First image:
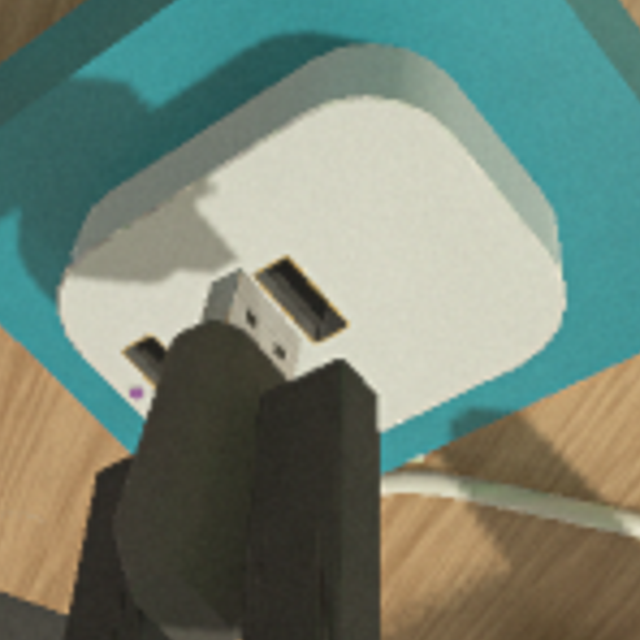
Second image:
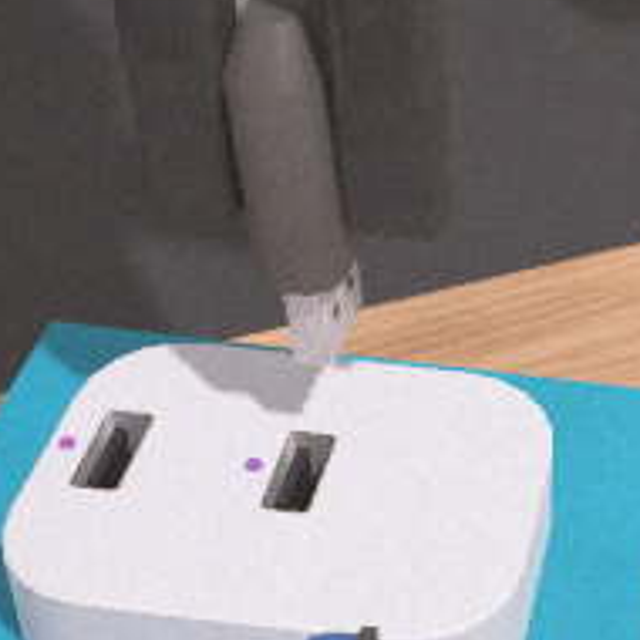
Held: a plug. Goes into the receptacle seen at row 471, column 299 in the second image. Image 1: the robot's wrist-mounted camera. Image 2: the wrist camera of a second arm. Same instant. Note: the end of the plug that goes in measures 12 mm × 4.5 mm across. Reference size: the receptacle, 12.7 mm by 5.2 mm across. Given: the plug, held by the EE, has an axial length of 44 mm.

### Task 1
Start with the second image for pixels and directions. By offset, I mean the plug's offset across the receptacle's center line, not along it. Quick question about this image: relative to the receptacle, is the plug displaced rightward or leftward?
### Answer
It's displaced rightward.
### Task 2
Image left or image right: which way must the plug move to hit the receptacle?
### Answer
Image left
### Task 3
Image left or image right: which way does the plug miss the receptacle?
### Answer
Image right
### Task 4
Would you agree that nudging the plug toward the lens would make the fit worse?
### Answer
No
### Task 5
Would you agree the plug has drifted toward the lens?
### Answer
No
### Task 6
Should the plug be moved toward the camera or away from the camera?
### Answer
toward the camera
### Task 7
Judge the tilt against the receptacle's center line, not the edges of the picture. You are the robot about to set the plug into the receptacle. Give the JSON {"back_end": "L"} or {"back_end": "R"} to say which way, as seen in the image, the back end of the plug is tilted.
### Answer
{"back_end": "L"}
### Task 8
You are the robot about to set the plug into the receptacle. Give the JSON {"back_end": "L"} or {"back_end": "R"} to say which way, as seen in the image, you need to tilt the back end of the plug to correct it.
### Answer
{"back_end": "R"}
